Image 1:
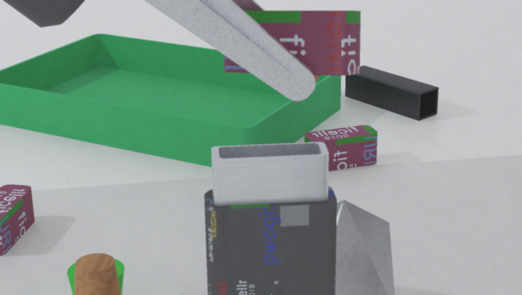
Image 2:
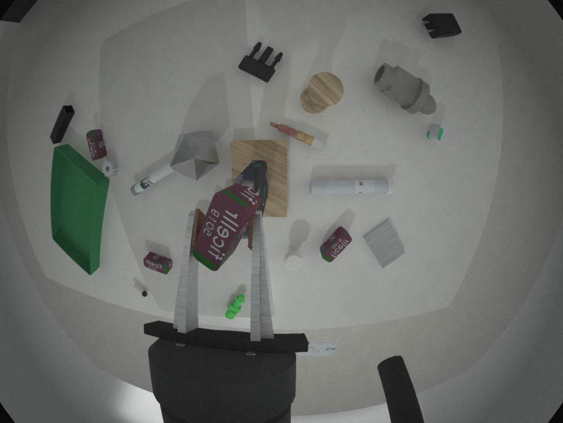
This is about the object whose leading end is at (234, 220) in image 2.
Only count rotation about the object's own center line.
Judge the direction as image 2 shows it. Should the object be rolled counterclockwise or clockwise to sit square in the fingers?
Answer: counterclockwise

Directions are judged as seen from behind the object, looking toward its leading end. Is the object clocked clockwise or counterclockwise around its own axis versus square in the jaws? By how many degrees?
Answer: clockwise, 30°

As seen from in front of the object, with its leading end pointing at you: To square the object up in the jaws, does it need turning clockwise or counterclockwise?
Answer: clockwise

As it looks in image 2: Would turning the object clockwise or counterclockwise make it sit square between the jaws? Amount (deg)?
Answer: counterclockwise, 30°
